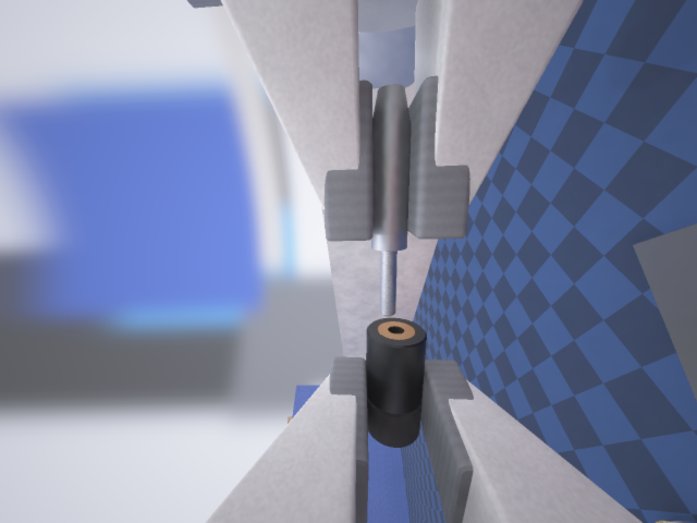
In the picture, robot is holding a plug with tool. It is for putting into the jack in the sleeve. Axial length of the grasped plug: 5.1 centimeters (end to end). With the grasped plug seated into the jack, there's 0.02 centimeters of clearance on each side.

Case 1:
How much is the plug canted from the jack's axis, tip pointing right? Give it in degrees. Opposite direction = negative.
1.1
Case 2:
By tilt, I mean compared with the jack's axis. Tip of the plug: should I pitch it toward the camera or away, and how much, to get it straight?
Toward, 3.0°
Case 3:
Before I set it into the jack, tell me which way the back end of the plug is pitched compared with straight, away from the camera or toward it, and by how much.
Toward the camera by 3.0°
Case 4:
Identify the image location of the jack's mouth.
[396, 330]
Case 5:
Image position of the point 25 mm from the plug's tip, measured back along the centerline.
[389, 218]
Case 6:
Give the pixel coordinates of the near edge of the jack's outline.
[396, 334]
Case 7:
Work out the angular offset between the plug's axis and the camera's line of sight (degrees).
62.6°
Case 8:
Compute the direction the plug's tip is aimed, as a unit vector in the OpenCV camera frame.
[0.03, 0.96, 0.26]
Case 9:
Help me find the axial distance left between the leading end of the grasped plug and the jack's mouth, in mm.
4.6 mm
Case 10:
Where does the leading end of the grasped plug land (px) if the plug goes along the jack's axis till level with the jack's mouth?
[387, 329]
